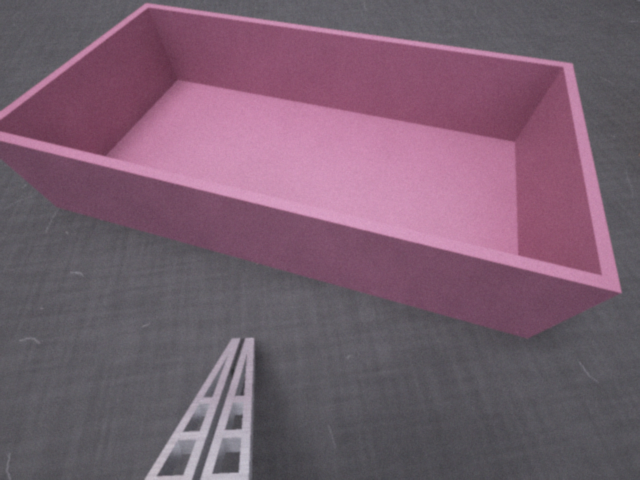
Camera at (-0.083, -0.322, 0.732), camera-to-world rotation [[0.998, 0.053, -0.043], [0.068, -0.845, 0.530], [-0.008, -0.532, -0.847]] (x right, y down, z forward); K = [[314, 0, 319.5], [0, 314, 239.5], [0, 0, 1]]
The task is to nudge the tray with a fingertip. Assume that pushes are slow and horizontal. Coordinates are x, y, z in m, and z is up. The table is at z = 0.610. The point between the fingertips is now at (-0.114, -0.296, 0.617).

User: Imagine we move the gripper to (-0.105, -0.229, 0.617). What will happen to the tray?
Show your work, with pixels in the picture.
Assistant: The push goes from (243, 343) to (290, 199).
In the picture, it goes mostly up.
The center of mass is at (301, 151). Projected to the push's height, it's at (302, 163).
The push's line passes through the center of mass.
Pushing up, through the center of mass, slides it with almost no turn.
Answer: It slides along with almost no turn.
